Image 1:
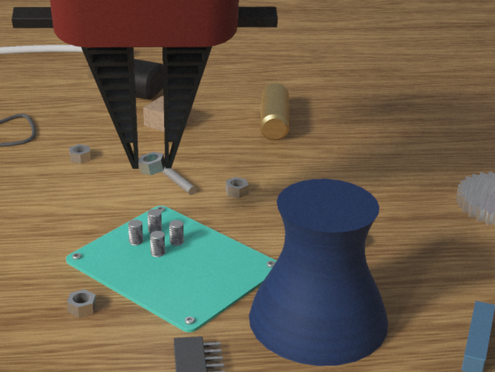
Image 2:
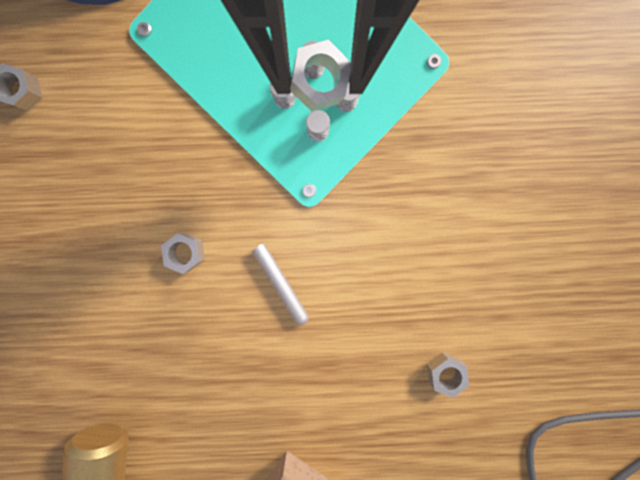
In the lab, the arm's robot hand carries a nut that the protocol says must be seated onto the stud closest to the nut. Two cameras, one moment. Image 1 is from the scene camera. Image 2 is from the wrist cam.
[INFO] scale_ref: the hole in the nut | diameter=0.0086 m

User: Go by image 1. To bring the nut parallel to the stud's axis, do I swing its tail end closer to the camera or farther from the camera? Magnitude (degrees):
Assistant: 3° closer
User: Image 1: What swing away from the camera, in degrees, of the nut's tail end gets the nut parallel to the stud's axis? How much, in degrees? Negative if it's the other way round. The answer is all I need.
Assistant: -3
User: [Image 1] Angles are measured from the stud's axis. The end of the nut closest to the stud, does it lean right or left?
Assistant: It leans right.
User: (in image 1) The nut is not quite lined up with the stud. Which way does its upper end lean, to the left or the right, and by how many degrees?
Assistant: To the left, 11°
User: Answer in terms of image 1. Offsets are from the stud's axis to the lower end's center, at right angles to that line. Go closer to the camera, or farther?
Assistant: Farther.
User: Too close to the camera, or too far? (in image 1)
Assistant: Too close.
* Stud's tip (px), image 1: (154, 212)
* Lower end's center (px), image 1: (153, 169)
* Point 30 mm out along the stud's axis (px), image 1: (153, 165)
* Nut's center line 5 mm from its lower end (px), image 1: (151, 160)
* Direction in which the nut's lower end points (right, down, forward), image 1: [0.17, 0.86, 0.48]
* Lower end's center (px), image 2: (316, 82)
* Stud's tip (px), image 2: (317, 121)
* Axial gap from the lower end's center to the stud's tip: 29 mm
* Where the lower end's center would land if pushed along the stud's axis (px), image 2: (317, 117)
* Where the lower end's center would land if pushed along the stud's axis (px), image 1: (154, 213)
